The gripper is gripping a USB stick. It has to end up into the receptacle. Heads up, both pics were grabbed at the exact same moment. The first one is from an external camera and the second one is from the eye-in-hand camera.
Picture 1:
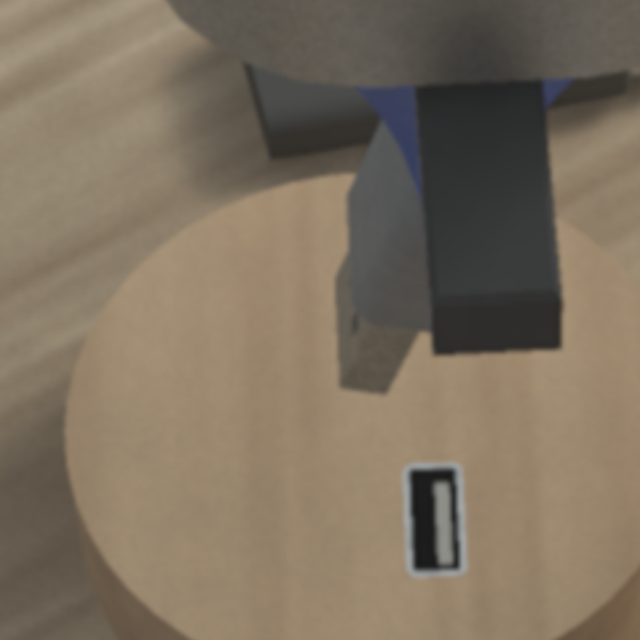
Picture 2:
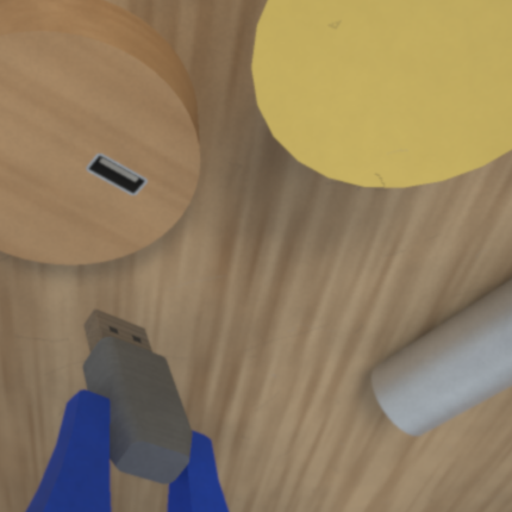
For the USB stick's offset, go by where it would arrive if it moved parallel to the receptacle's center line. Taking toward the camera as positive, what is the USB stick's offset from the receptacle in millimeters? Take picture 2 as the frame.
-7.9 mm
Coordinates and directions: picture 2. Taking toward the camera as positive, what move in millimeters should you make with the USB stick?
7.9 mm
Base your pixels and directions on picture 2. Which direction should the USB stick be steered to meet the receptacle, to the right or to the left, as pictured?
It should be steered to the left.
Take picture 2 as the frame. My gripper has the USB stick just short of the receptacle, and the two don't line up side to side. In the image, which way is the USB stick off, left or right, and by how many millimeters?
Right, 1.4 mm
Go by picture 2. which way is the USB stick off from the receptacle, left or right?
right
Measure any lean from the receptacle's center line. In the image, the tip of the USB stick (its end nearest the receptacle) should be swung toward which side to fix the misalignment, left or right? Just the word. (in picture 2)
right
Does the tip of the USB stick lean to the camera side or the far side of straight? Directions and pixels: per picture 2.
It leans to the far side, by 15°.
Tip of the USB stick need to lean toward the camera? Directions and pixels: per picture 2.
Yes
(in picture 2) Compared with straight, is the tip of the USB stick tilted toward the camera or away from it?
The tip is tilted 15° away from the camera.
